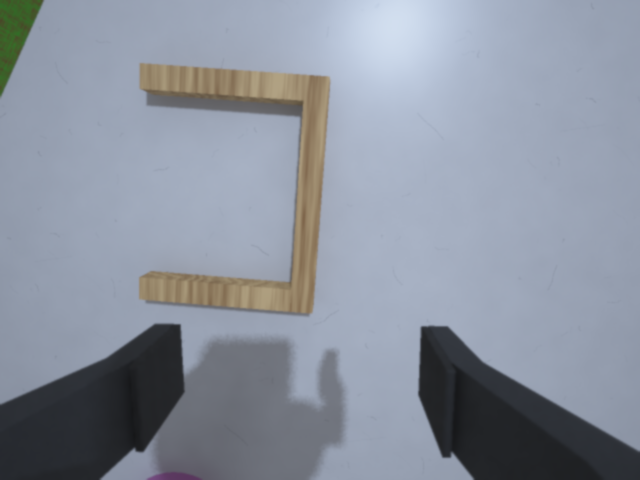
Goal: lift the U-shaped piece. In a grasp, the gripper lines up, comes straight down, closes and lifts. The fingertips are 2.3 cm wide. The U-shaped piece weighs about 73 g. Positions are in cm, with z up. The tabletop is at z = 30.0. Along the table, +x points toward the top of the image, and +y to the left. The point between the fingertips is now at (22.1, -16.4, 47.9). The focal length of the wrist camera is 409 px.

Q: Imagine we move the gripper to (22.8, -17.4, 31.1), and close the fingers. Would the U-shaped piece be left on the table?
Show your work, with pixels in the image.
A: Open fingertips: (282, 243) and (385, 244)
Their height above the table: 1.1 cm
Way in: clear.
The fingers overlap it by 0.9 cm from their tips.
Width at the pads: 1.7 cm
Once gripped, the pads press on it head-on.
Weight: about 73 g
Center of mass: (259, 194), 4.8 cm horizontally from the middle of where it's gripped
The pads can hold that.
Answer: No.

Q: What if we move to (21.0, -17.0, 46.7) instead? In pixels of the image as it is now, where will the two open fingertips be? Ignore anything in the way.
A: (214, 370) and (427, 373)

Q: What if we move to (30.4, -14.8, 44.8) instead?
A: (160, 97) and (365, 95)

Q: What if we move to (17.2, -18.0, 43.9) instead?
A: (260, 423) and (433, 426)

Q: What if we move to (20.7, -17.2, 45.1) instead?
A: (233, 359) and (424, 361)

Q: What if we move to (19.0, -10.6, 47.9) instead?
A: (13, 444) and (234, 448)

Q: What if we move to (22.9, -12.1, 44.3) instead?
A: (108, 296) and (290, 298)

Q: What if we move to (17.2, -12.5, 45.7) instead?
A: (111, 449) and (299, 452)

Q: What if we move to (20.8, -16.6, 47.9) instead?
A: (190, 395) and (422, 398)
